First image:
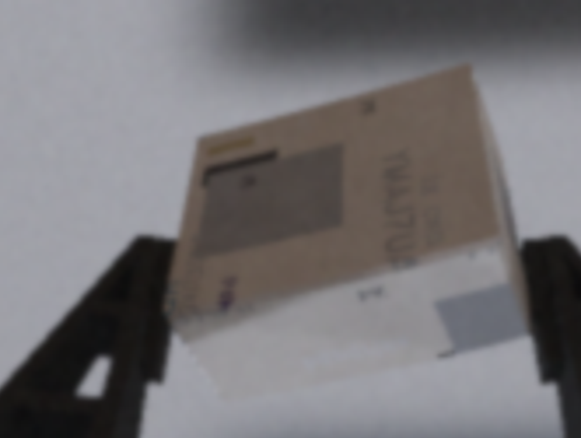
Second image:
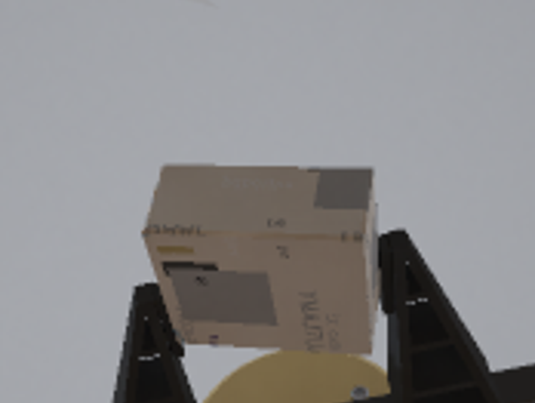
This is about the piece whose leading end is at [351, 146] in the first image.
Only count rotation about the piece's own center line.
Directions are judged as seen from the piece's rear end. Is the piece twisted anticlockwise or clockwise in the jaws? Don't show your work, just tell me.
anticlockwise
